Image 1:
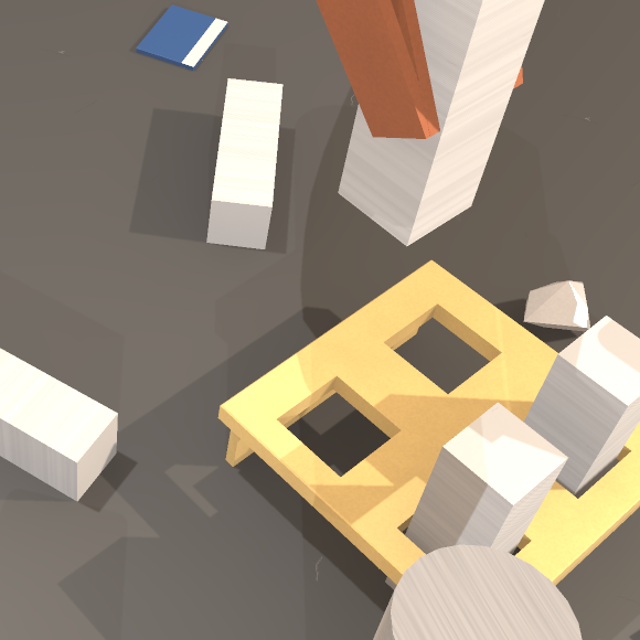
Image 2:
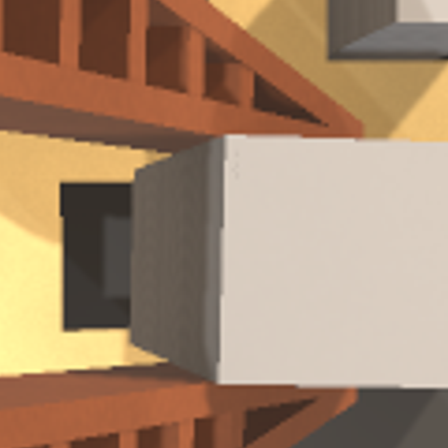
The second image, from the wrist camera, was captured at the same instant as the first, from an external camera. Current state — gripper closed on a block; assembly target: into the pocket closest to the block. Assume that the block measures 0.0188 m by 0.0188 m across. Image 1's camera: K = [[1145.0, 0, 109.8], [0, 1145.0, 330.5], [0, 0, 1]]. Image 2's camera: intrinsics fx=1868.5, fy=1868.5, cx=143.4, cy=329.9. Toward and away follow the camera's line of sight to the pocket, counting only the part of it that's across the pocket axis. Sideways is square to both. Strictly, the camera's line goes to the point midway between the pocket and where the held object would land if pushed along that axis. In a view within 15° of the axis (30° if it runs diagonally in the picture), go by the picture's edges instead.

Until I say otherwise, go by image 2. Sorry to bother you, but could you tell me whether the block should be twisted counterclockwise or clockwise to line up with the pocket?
Counterclockwise

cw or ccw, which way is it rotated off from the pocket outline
cw
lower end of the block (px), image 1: (404, 199)
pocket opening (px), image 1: (338, 424)
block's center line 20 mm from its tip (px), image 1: (427, 122)
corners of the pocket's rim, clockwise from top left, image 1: (276, 419), (336, 375), (401, 430), (340, 477)
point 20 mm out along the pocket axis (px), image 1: (352, 376)
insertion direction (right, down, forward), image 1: [-0.02, 0.64, 0.77]
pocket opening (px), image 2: (135, 256)
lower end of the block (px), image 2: (217, 259)
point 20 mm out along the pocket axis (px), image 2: (151, 256)
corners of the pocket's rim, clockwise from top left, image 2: (60, 181), (208, 181), (209, 330), (61, 331)
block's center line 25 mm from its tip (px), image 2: (258, 260)
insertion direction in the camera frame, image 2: [-0.12, -0.04, 0.99]
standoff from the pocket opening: 78.6 mm
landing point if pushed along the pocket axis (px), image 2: (135, 257)
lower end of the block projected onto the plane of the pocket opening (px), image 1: (338, 425)
